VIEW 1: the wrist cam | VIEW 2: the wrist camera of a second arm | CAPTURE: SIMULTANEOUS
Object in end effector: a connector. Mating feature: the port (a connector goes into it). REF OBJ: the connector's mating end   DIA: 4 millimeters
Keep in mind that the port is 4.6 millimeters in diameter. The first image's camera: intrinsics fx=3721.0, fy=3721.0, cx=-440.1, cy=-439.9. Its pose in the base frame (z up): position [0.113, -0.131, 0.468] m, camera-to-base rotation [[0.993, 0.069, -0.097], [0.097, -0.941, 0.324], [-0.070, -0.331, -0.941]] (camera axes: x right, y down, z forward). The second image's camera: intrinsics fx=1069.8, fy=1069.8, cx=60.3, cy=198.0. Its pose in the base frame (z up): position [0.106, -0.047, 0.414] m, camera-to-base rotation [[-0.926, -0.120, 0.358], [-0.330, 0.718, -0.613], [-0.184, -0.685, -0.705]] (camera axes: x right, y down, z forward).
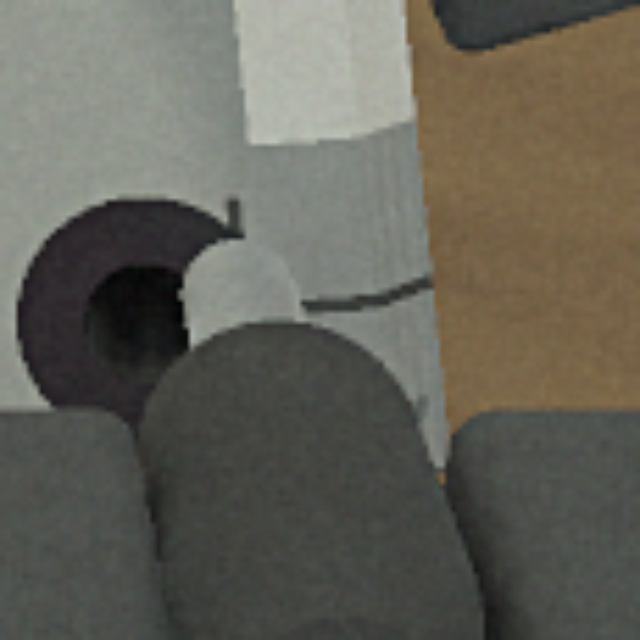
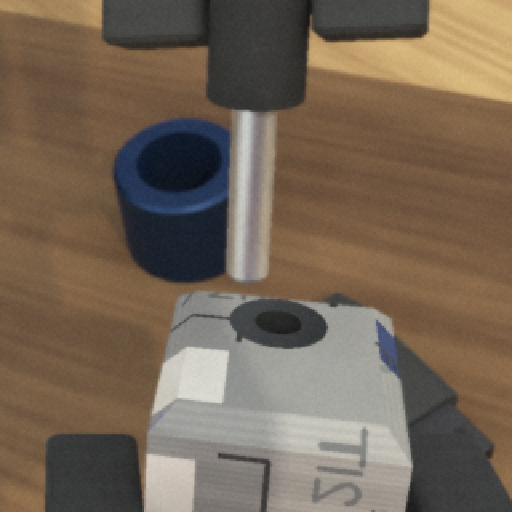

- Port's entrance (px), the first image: (146, 323)
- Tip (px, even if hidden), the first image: (237, 290)
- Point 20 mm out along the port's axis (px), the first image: (156, 499)
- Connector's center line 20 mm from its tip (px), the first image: (285, 480)
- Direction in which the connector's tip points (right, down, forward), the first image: [0.11, -0.09, 0.99]
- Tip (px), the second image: (246, 276)
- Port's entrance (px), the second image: (278, 322)
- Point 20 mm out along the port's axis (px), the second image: (296, 135)
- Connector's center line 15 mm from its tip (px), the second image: (253, 128)
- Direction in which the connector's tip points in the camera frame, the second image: [0.02, 0.92, 0.39]
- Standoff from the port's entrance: 6 mm
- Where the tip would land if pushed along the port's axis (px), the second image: (242, 333)
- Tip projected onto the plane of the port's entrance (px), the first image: (231, 243)
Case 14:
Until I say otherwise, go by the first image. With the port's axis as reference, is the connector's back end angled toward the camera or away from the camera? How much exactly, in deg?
1 degree away
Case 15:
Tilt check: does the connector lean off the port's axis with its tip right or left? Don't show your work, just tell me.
Left
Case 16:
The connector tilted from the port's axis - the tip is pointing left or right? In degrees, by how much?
2 degrees left
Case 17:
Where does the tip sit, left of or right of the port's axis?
Right
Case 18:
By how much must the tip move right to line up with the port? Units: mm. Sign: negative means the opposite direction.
-3
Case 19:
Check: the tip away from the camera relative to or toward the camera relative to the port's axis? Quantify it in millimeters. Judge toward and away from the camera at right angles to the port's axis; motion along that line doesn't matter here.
3 mm toward
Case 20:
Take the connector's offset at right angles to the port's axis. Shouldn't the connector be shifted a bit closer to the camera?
No
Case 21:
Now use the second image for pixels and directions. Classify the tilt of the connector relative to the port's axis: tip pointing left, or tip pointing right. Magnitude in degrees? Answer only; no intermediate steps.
2 degrees right
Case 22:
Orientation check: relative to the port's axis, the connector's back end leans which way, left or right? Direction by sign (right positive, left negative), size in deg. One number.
-2
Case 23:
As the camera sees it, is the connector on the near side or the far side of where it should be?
the near side
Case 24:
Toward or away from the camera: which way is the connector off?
Toward the camera
